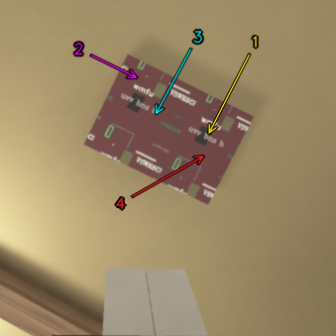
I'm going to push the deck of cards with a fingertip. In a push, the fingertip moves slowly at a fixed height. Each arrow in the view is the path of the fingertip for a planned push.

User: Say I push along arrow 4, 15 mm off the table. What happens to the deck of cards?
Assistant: It slides, and turns counterclockwise by about 35° (seen from above).
